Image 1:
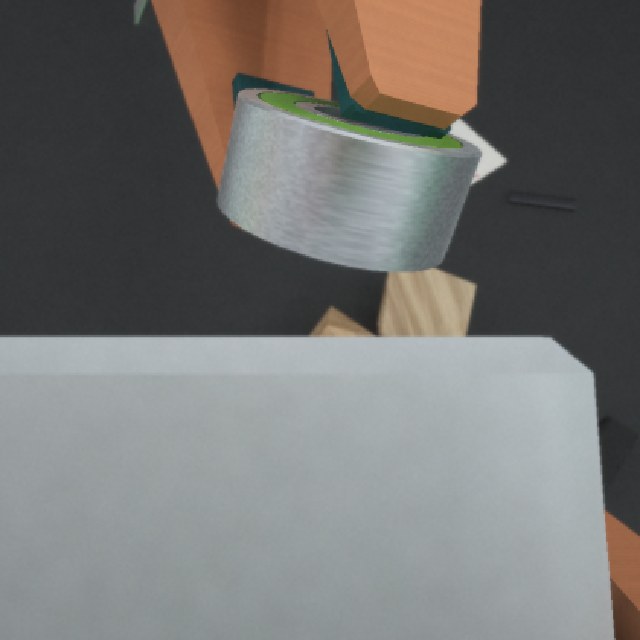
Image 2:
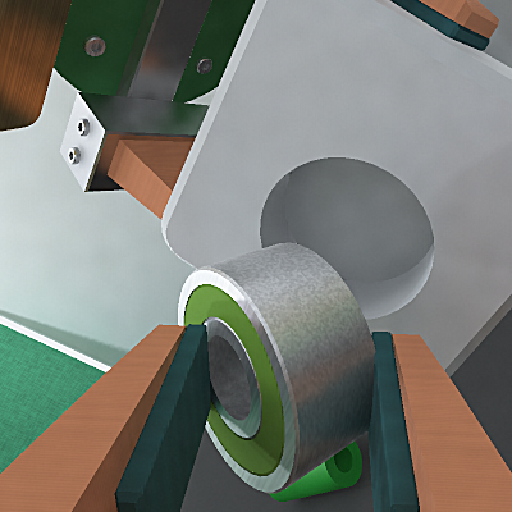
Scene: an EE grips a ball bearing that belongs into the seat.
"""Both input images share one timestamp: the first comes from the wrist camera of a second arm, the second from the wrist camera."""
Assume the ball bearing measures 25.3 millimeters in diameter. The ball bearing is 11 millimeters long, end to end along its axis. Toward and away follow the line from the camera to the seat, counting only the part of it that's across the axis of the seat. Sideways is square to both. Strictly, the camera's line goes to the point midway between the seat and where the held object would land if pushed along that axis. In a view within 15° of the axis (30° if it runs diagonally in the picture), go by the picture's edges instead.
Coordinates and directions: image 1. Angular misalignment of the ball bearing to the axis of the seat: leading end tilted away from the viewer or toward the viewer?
Away
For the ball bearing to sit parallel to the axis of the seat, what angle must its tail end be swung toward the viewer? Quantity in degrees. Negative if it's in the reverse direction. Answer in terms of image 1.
-31
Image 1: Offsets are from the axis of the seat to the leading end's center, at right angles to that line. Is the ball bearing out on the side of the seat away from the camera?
Yes
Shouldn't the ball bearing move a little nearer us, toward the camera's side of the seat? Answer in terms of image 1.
Yes
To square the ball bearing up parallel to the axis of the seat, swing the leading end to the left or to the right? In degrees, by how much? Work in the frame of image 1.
Right, 14 degrees
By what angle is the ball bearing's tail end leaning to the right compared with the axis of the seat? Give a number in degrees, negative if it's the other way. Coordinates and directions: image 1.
14
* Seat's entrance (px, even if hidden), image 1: [266, 348]
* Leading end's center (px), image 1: [330, 222]
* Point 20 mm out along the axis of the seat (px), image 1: [265, 162]
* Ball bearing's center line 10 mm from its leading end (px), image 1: [355, 132]
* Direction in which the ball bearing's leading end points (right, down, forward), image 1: [-0.21, 0.90, 0.39]
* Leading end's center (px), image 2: [305, 340]
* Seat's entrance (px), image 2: [343, 242]
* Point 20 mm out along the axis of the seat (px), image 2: [302, 321]
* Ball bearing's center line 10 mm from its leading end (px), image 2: [238, 372]
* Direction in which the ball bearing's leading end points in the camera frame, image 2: [0.76, -0.15, 0.63]
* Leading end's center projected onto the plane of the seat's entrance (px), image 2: [332, 284]
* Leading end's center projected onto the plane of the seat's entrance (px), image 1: [332, 348]
